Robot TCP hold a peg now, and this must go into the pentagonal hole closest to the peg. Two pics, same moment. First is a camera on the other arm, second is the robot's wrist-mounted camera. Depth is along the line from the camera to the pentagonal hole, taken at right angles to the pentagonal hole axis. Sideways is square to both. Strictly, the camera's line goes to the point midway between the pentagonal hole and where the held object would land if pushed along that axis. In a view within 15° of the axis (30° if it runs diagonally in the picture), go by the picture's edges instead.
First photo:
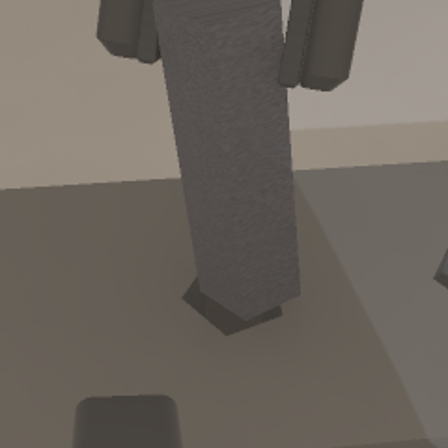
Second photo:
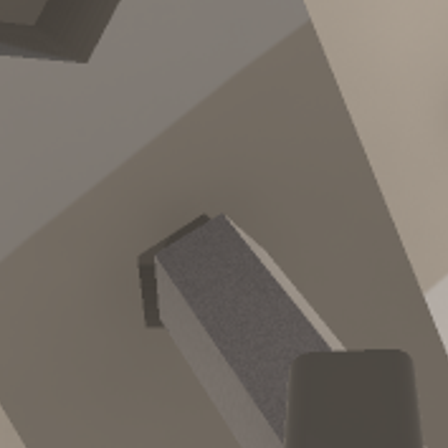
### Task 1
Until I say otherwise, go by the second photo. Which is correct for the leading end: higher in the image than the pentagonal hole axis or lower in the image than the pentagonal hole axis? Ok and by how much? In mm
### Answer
Higher, 1.7 mm
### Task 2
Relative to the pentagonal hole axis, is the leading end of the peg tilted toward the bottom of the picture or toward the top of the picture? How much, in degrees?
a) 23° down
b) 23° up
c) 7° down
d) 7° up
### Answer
d
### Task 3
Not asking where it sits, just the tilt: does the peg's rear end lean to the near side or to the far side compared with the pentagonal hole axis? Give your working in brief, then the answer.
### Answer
If it were straight, the peg would be seen about 33° from end-on
It's seen about 41° from end-on
Its rear end leans 41 - 33 = 8° to the far side, so its leading end points to the near side
=> Far side
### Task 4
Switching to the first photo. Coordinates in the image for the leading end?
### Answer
(251, 280)
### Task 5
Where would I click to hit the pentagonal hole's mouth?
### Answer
(234, 294)
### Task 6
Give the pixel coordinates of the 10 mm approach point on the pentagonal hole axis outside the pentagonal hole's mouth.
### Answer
(239, 250)
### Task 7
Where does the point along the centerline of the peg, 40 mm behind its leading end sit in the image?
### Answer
(226, 60)
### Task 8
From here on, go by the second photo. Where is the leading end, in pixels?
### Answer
(206, 270)
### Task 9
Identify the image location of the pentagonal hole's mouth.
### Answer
(191, 276)
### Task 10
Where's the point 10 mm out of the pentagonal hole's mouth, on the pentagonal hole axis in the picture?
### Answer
(224, 307)
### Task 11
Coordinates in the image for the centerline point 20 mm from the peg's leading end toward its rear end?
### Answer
(276, 366)
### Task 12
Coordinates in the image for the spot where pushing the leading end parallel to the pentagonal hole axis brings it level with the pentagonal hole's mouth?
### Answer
(193, 257)
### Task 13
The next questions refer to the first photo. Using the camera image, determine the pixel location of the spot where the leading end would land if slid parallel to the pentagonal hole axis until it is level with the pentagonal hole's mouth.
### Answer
(249, 298)
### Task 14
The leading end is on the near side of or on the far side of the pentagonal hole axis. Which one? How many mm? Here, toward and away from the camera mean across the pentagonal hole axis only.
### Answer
Near side, 0.5 mm
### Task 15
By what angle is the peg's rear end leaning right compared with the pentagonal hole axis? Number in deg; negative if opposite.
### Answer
-10
